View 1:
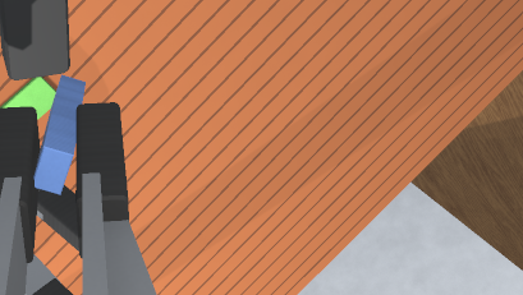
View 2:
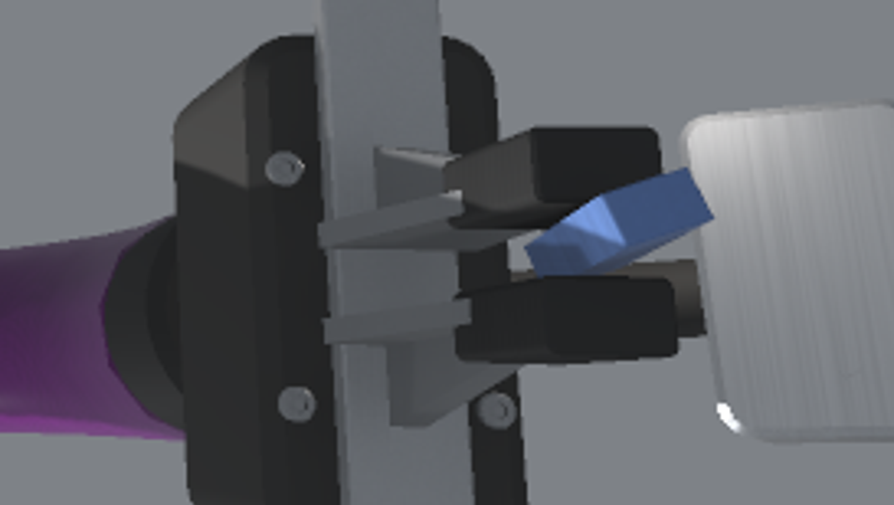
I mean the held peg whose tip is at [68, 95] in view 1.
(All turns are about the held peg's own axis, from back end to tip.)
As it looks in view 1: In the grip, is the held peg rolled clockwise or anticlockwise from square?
clockwise

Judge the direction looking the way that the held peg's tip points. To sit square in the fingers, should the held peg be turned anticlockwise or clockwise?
anticlockwise

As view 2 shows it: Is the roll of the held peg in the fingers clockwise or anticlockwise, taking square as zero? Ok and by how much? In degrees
20° anticlockwise

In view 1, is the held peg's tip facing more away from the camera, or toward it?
away
